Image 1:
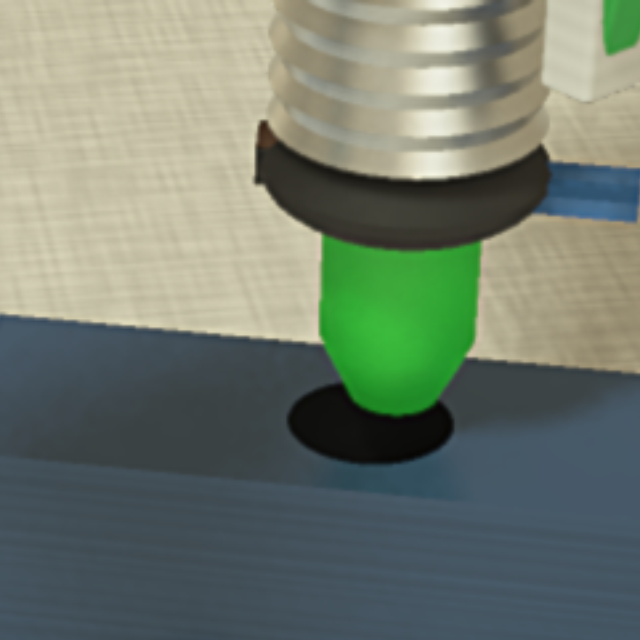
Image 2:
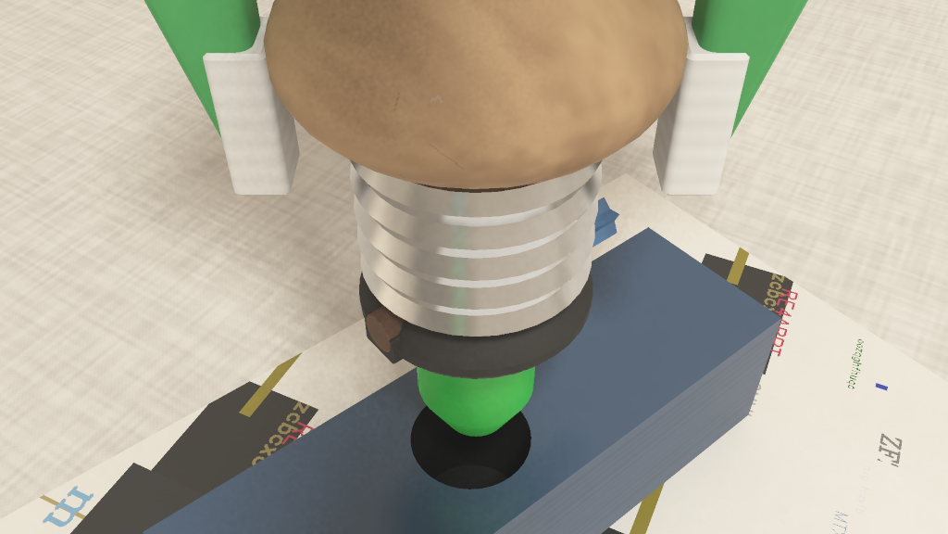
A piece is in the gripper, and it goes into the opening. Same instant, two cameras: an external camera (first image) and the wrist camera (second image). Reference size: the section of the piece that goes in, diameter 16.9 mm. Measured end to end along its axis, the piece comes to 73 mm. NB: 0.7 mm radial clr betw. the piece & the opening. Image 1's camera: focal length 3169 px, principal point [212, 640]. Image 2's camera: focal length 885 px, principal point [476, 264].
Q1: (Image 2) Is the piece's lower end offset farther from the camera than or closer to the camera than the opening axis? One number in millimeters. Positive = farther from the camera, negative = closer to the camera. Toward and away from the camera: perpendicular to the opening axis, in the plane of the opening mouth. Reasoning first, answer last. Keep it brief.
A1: Image 2: lower end at [476, 410], opening at [470, 436]
Image 1: lower end at [394, 391], opening at [370, 421]
Let g be the gap along the axis, d the offset away from image 2's camera, and s the offset to the right in image 2
s ≈ 0.8 mm
In image 2 it looks 3.9 mm out along the axis: 0.59 g + 0.81 d = 3.9
In image 1 it looks 3.3 mm out along the axis: 0.86 g + 0.36 d - 0.36 s = 3.3
Solving: g = 3.1 mm, d = 2.6 mm
=> +2.6
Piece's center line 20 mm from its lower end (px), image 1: [402, 225]
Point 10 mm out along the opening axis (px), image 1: [374, 340]
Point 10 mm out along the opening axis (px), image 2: [470, 395]
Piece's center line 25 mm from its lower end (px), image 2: [476, 293]
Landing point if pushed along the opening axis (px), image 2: [476, 422]
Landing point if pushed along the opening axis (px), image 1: [392, 416]
